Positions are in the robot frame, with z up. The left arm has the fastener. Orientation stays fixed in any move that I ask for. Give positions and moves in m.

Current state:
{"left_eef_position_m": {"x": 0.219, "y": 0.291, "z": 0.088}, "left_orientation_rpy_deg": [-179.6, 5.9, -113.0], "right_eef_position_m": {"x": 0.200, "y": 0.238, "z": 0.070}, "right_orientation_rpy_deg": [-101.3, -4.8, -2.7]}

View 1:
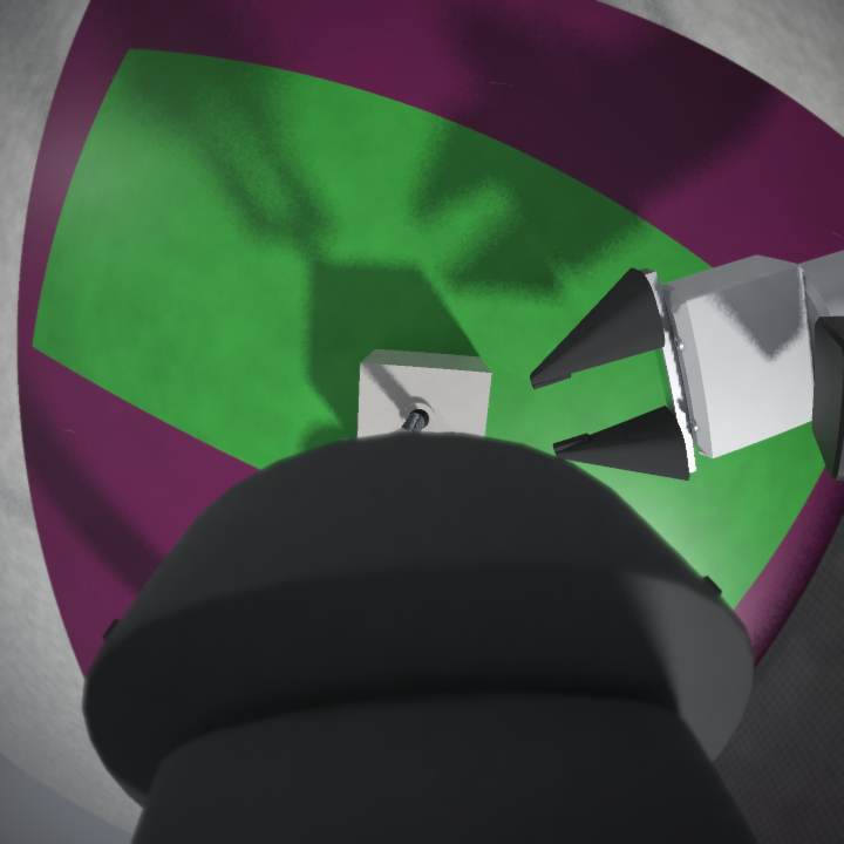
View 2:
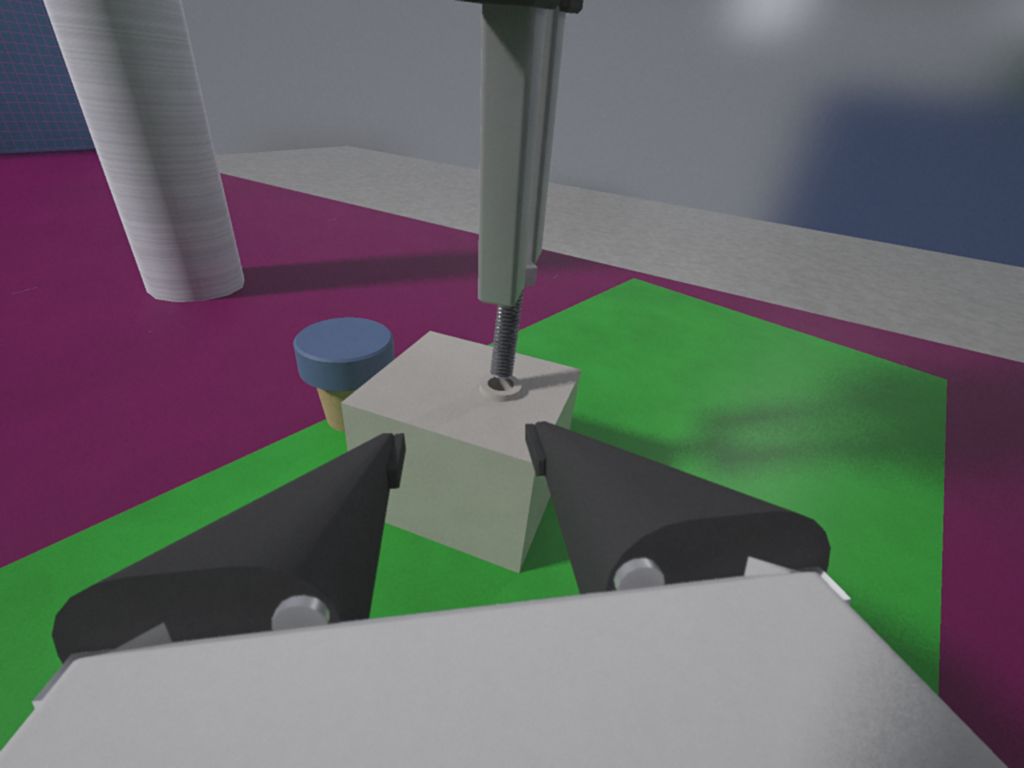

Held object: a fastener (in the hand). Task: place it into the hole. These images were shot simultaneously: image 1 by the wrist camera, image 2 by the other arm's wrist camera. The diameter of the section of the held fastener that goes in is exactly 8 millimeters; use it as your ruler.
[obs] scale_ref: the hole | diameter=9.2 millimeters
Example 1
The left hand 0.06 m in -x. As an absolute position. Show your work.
Now at {"x": 0.219, "y": 0.291, "z": 0.088}
Move by {"x": -0.060, "y": 0.000, "z": 0.000}
x: 0.219 - 0.060 = 0.159
y: 0.291 + 0.000 = 0.291
z: 0.088 + 0.000 = 0.088
So: {"x": 0.159, "y": 0.291, "z": 0.088}
